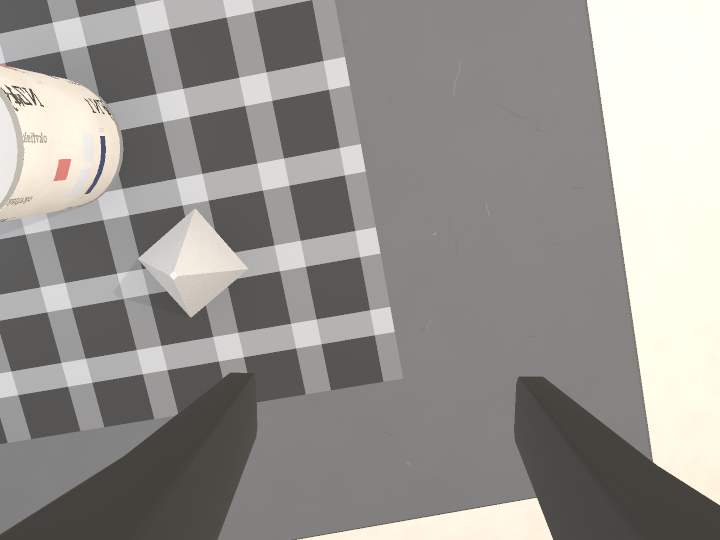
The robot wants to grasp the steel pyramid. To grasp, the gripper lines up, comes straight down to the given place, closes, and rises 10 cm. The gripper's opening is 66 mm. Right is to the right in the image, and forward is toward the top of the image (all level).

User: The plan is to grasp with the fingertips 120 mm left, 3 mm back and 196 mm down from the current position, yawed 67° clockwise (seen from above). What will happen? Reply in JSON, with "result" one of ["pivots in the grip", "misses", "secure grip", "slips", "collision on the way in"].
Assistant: {"result": "slips"}

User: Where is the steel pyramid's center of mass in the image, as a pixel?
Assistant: (188, 266)
